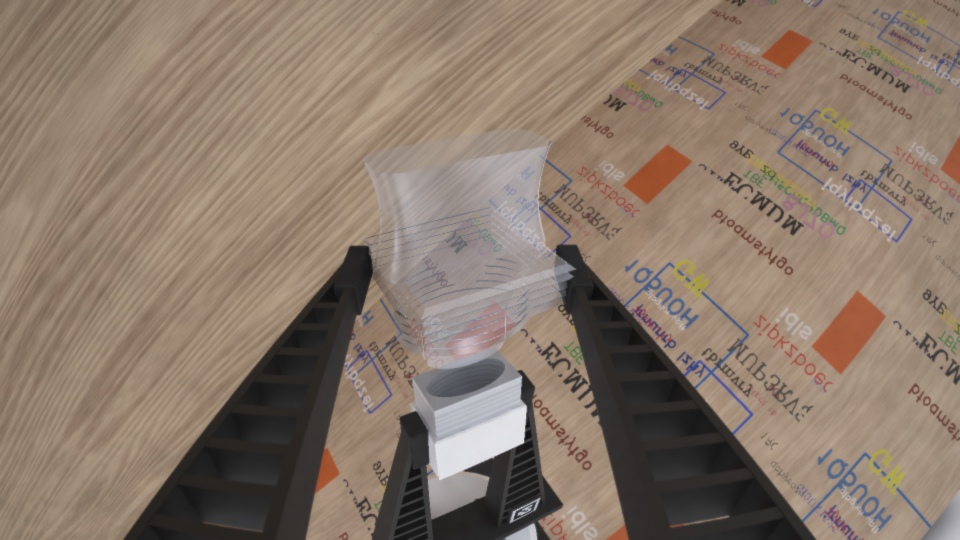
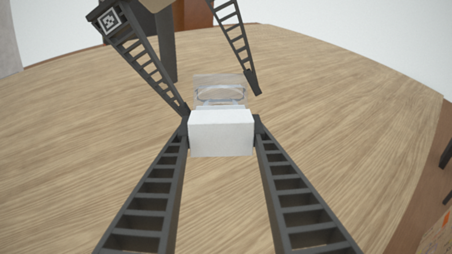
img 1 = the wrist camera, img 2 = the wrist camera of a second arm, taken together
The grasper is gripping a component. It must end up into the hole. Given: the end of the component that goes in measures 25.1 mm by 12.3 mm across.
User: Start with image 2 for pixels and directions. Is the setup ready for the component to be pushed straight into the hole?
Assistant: Yes. It's lined up and straight, so slide it straight in.

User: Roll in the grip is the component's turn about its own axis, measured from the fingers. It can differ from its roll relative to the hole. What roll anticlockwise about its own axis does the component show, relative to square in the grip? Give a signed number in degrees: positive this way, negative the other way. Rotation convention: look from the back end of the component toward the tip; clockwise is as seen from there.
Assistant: 27
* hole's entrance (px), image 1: (466, 377)
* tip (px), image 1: (465, 350)
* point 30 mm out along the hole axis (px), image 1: (463, 293)
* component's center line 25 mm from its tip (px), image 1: (463, 275)
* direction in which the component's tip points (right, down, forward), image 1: [0.01, 0.85, 0.53]
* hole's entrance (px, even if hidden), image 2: (220, 117)
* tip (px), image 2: (220, 111)
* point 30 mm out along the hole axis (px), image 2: (220, 103)
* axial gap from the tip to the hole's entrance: 10.5 mm
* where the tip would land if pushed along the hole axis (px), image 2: (220, 117)
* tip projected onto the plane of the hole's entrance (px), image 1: (466, 377)

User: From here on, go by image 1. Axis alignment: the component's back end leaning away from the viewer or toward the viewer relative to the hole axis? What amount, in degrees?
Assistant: 0 deg
